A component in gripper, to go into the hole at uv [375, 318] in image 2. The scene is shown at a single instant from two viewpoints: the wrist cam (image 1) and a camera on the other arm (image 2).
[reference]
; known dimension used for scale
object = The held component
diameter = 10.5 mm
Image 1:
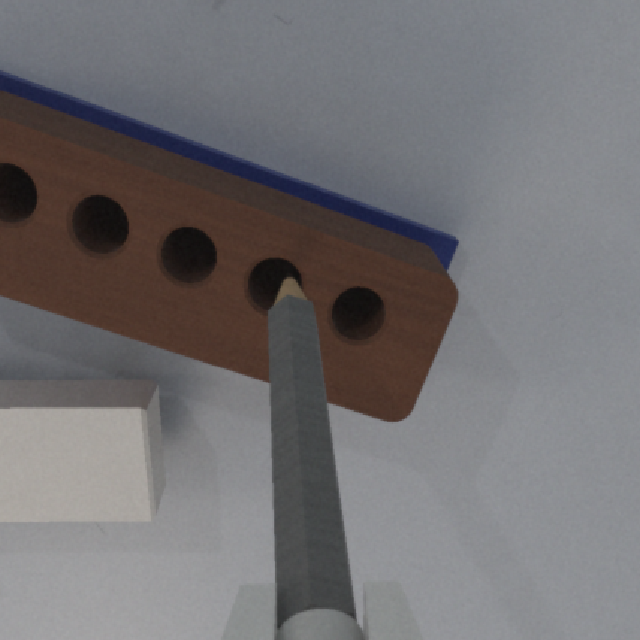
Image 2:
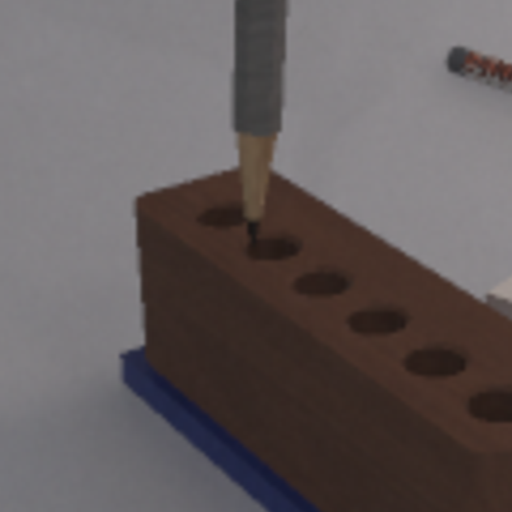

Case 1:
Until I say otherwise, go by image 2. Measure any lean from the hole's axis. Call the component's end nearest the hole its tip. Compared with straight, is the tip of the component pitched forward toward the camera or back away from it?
The tip is pitched forward toward the camera.
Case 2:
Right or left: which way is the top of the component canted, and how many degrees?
Right, 3 degrees
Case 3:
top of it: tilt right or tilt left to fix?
left
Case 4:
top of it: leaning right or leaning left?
right
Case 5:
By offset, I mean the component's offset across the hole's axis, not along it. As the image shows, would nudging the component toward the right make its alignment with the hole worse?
No
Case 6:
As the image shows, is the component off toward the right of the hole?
No
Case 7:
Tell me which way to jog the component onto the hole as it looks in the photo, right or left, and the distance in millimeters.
Right, 26.0 millimeters
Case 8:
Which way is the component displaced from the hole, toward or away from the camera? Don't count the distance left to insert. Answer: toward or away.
away
